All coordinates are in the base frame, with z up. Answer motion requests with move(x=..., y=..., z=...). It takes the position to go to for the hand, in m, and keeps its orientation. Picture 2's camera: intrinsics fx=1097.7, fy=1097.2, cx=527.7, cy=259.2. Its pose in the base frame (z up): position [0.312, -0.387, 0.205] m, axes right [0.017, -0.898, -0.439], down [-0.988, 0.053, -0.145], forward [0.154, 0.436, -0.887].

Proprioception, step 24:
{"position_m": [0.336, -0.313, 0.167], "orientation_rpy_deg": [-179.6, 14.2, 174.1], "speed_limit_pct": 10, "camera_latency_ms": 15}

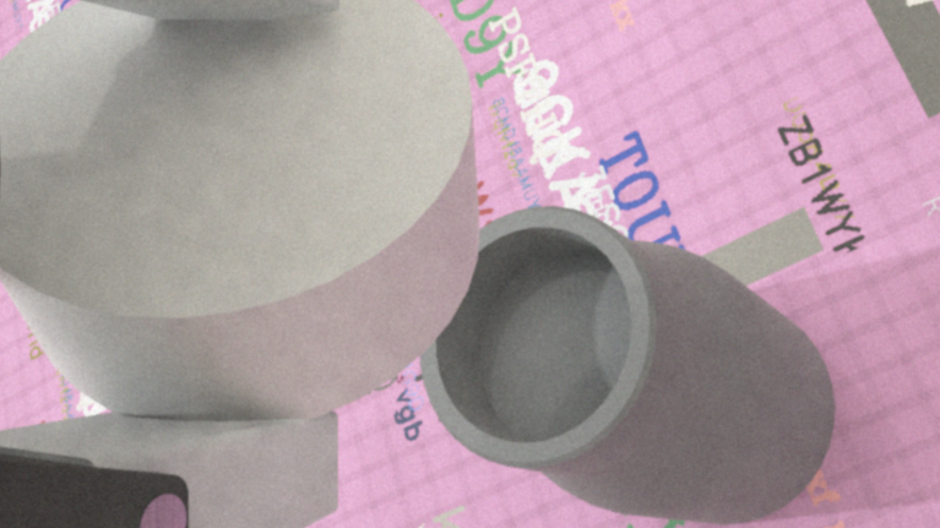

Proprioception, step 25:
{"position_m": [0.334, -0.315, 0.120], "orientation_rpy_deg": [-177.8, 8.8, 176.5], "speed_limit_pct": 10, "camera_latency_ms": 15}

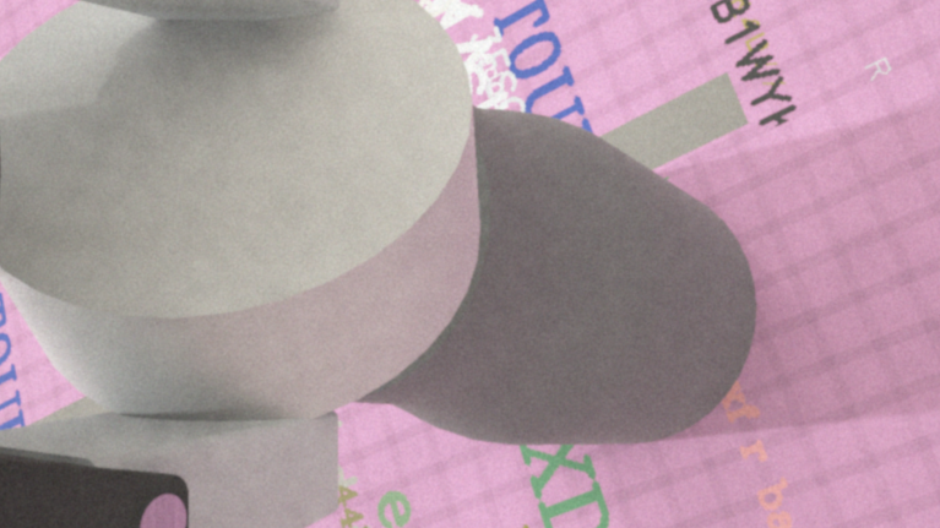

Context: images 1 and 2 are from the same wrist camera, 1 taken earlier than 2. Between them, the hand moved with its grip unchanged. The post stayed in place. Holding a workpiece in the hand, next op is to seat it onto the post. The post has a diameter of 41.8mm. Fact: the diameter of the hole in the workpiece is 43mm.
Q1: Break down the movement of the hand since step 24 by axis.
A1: [-0.002, -0.002, -0.047]
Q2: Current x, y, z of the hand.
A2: [0.334, -0.315, 0.120]
